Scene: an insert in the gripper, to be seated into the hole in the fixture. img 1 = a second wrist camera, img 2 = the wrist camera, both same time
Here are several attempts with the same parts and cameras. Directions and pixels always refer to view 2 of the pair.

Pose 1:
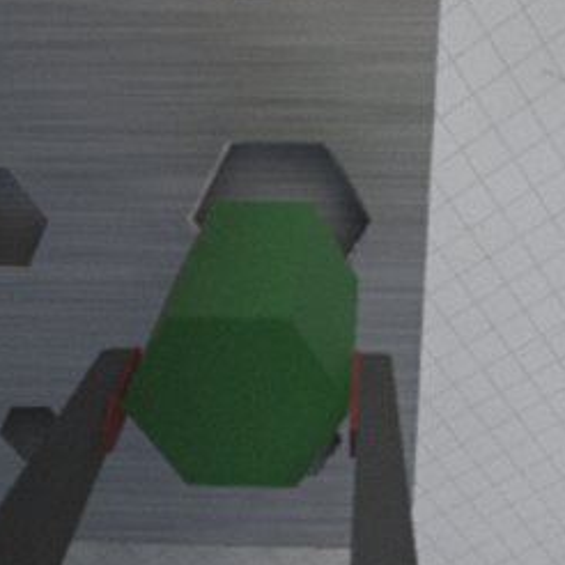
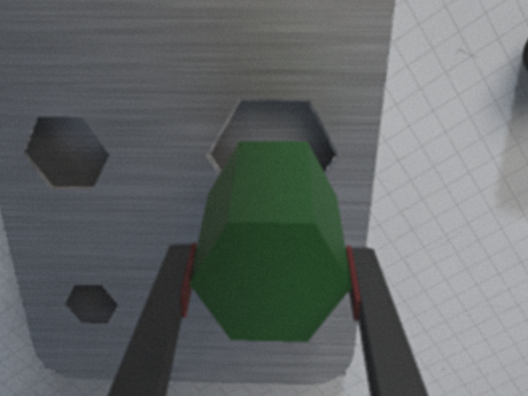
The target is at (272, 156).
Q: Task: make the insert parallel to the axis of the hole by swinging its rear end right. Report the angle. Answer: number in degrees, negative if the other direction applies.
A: 0
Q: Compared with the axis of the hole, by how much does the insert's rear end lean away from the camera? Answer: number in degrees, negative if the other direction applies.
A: 0
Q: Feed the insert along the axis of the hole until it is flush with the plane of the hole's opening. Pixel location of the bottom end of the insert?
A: (272, 156)

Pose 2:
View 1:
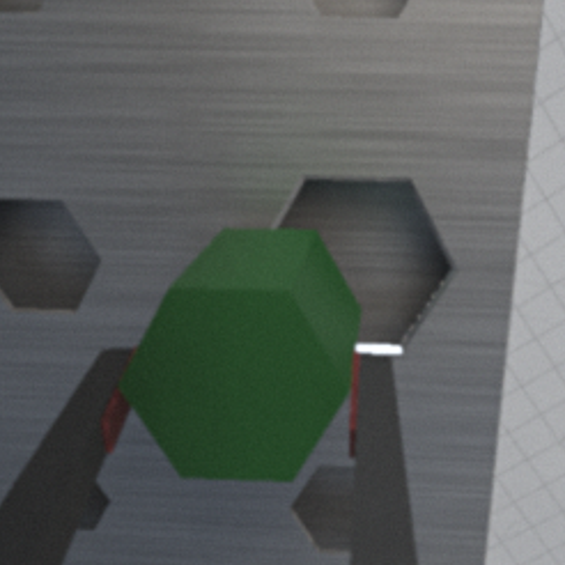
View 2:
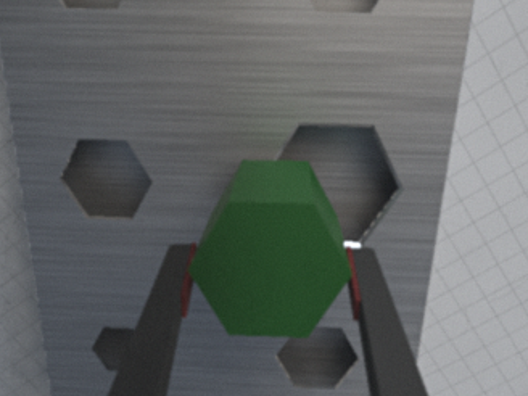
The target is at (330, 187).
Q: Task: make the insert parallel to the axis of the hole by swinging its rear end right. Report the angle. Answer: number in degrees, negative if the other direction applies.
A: 0
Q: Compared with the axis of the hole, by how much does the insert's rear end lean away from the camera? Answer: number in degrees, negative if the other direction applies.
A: -4
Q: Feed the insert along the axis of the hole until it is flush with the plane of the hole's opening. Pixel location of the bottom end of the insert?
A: (274, 206)

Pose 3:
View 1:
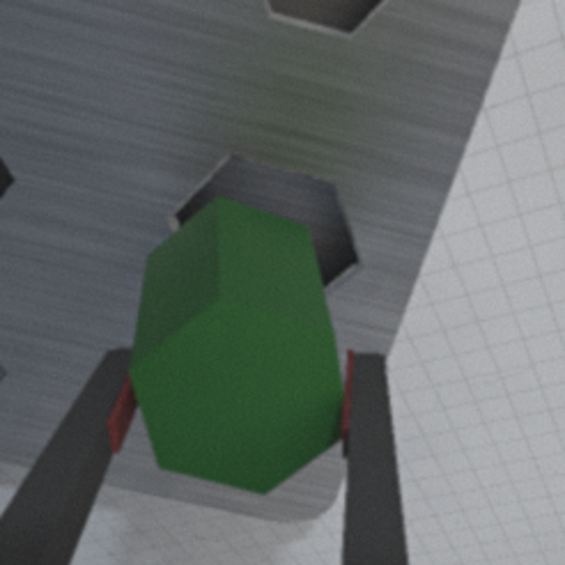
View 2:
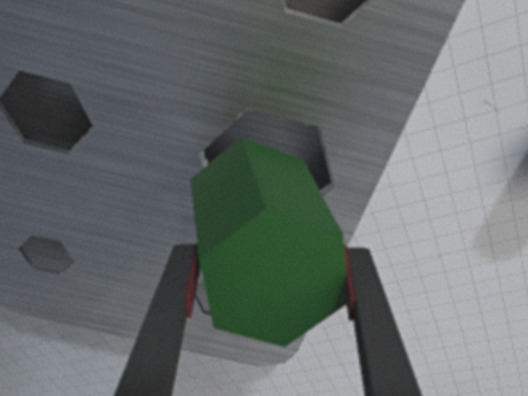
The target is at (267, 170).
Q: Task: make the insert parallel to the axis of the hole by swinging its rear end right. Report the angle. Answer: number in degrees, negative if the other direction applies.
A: -11
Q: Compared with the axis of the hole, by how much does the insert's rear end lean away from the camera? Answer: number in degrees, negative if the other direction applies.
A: -17
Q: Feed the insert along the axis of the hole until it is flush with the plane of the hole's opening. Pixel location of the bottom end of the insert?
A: (255, 167)

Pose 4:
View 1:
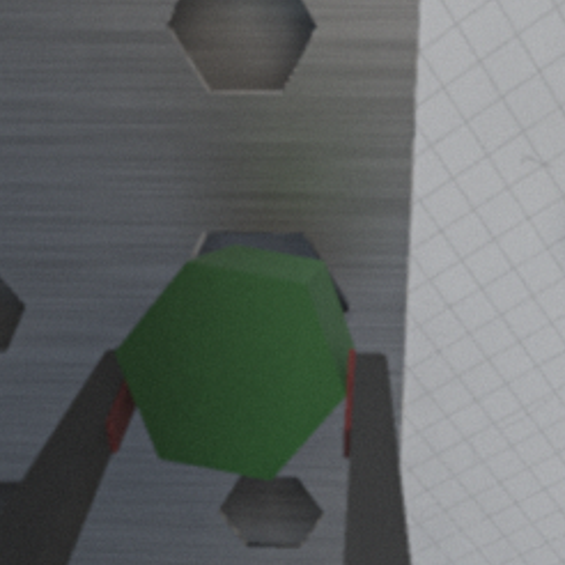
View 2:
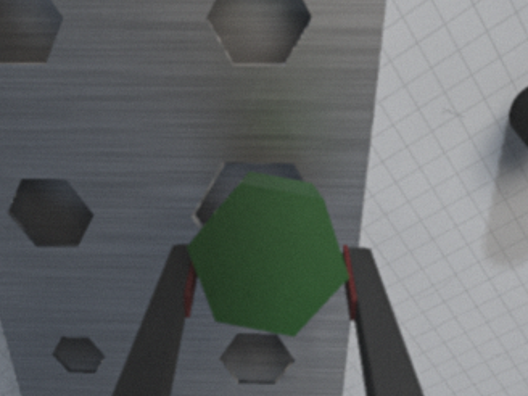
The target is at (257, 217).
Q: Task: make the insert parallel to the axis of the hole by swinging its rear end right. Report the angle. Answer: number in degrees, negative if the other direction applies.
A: 1
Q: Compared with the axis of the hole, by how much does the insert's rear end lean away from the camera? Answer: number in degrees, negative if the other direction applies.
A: -21
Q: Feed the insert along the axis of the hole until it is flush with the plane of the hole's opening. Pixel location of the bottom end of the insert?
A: (270, 203)

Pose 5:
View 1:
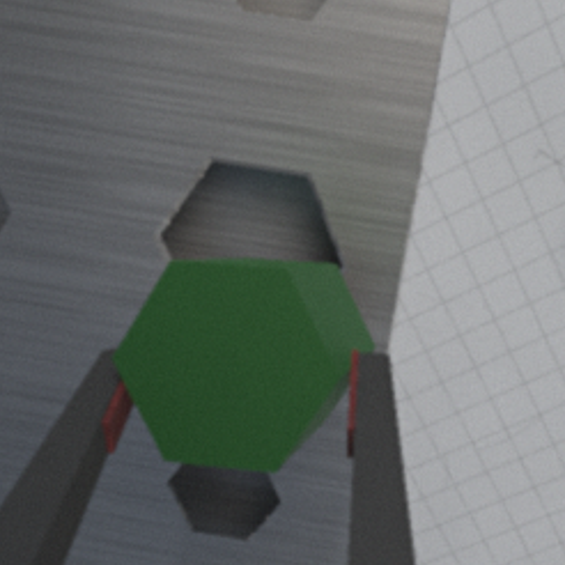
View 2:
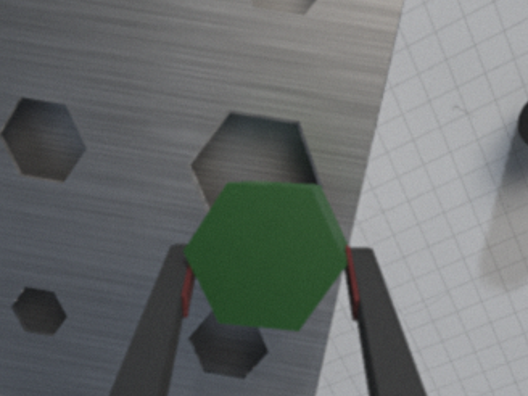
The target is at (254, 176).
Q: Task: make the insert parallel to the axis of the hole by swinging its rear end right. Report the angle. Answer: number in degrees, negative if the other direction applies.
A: 3
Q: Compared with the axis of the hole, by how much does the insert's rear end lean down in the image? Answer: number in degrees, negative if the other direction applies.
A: -12
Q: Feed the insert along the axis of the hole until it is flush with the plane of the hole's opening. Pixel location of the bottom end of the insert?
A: (286, 222)

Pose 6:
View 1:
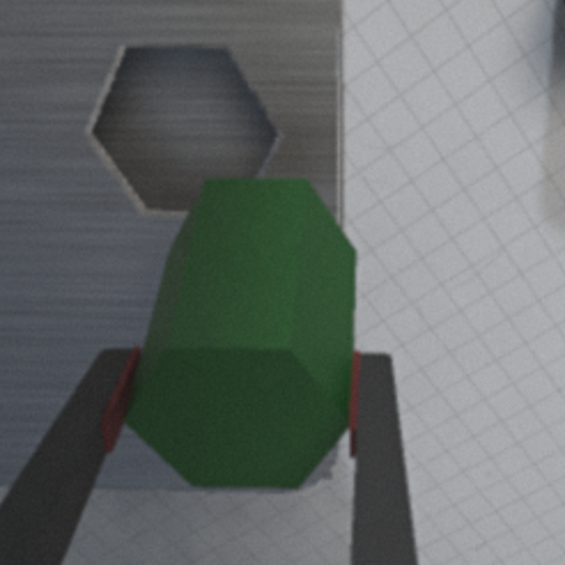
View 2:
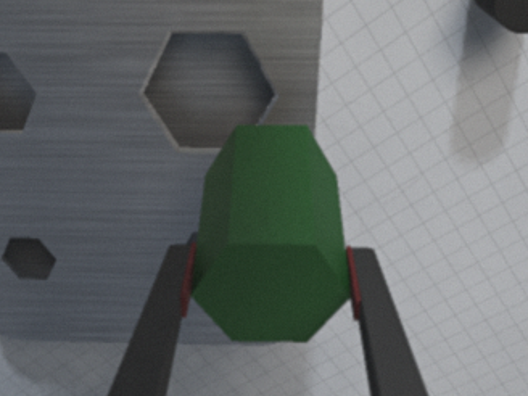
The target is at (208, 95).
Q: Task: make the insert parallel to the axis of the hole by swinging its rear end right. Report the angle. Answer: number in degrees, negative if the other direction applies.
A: -2
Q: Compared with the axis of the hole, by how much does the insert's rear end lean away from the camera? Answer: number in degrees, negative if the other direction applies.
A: 11
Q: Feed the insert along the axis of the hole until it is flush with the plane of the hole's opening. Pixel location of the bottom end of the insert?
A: (271, 137)
